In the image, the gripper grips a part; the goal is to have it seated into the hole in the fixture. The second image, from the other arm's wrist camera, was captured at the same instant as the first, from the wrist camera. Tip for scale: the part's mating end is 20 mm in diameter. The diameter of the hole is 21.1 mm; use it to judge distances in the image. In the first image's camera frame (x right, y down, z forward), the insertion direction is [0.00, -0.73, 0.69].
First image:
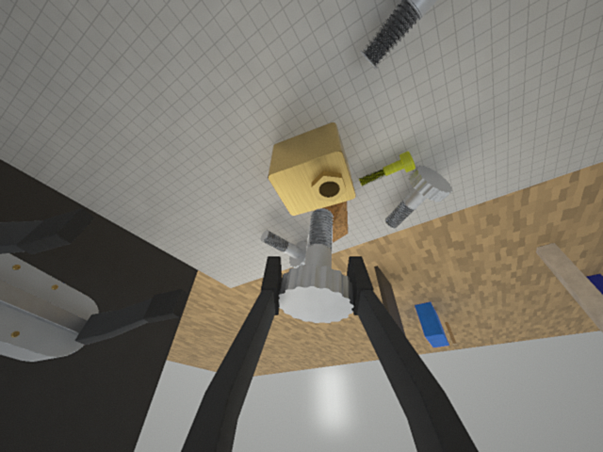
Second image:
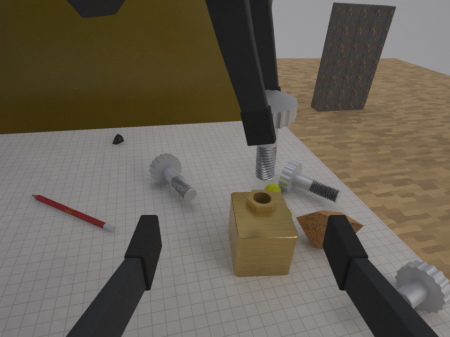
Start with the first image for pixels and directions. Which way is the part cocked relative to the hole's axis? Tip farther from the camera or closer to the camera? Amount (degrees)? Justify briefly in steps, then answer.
If it were straight, the part would be seen about 46° from end-on
It's seen about 43° from end-on
Its rear end leans 46 - 43 = 3° closer to the camera, so its tip points farther from the camera
So: 3 degrees farther

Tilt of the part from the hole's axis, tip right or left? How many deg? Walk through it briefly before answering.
Tip at (321, 216)
50 mm back along its center line: (318, 262)
If it were straight, that would be at (325, 264)
The difference has a component of 7.0 px left
At about 1.36 px/mm, that's 7.0 / 1.36 = 5.1 mm
Its rear end leans asin(5.1 / 50) = 6° that way, so its tip points right
So: 6 degrees right
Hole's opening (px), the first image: (329, 189)
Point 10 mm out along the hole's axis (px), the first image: (330, 196)
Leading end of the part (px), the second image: (264, 175)
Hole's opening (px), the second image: (262, 197)
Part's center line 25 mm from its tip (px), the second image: (266, 155)
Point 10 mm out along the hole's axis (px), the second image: (263, 190)
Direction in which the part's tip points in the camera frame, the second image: [0.02, 0.79, 0.61]
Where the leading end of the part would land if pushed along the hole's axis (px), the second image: (260, 202)
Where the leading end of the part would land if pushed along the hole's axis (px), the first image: (319, 189)
